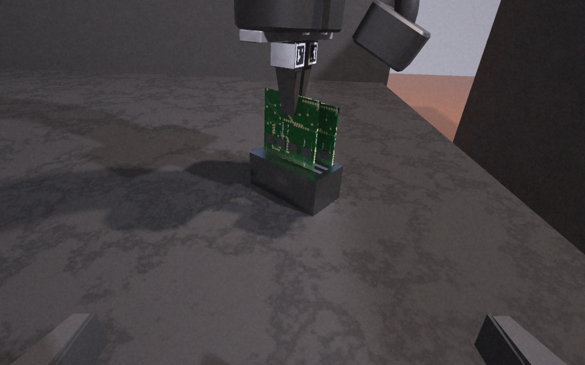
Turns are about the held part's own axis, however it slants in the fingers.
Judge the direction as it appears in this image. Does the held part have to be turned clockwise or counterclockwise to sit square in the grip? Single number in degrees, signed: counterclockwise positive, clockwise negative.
16
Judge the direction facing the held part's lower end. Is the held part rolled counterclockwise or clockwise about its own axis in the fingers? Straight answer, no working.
Counterclockwise
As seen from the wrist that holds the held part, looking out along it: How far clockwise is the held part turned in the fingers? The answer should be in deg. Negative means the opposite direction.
16
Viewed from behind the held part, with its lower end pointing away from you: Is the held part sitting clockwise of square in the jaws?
Yes
